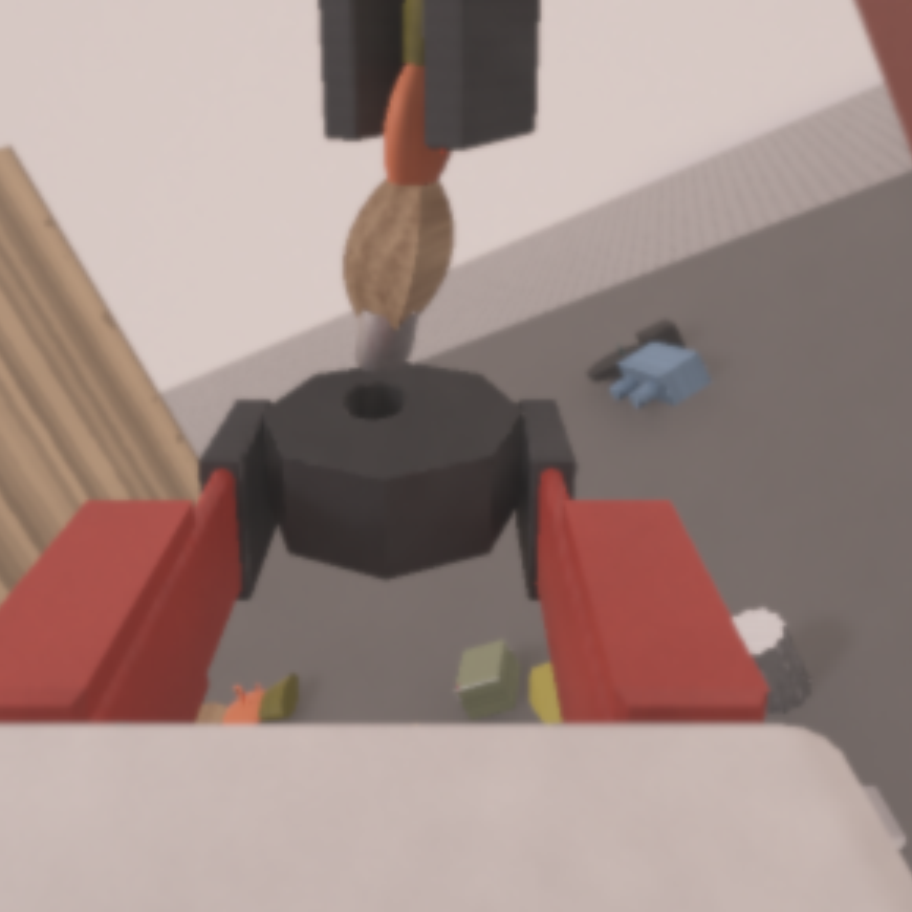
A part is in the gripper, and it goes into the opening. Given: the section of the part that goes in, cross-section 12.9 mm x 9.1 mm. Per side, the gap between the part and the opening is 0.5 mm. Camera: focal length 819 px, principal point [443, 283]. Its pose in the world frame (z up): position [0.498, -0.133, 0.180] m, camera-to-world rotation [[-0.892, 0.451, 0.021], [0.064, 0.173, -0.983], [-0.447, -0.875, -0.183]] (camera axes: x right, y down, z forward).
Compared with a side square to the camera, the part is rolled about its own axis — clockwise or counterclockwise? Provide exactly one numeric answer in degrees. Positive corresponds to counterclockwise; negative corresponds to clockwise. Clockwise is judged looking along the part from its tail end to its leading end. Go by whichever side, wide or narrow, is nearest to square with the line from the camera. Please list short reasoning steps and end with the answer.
Across its leading end, its midline runs from [360, 354] to [400, 367]
Square to the camera, that would run from [358, 356] to [403, 364]
So it's rolled about 22° clockwise
Answer: -22
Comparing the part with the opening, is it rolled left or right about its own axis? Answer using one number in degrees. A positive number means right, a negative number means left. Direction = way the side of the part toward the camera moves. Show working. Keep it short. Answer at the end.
Across its leading end, its midline runs from [360, 354] to [400, 367]
Matched to the opening, that would run from [358, 356] to [403, 364]
So it's rolled about 22° left
Answer: -22
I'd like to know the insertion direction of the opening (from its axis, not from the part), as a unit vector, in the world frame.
[0.44, -0.12, -0.89]
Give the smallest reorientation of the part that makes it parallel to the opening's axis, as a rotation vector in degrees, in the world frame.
[1, 11, -1]
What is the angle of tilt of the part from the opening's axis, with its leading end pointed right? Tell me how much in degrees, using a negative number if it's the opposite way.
-11
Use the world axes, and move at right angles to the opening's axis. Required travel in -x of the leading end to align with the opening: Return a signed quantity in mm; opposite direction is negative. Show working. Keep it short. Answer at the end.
Move right ≈ -1.0 mm, along [-0.90, -0.02, -0.44]
Move away from the camera ≈ -3.0 mm, along [-0.03, -0.99, 0.12]
x: -1.0 × -0.9 + -3.0 × -0.03 = 1.0 mm
Answer: -1.0
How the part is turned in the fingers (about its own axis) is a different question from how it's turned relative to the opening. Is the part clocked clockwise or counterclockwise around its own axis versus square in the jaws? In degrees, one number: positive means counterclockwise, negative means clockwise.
10
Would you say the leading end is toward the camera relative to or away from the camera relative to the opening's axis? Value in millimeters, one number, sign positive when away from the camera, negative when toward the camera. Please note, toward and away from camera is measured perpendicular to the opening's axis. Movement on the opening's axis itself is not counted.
3.0
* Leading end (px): [380, 360]
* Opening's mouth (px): [375, 399]
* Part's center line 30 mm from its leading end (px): [413, 183]
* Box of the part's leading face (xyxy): [355, 349, 405, 372]
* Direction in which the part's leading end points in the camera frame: [-0.19, 0.94, 0.28]
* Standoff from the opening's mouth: 5.5 mm
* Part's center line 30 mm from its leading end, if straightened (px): [376, 180]
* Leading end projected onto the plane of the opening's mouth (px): [381, 391]
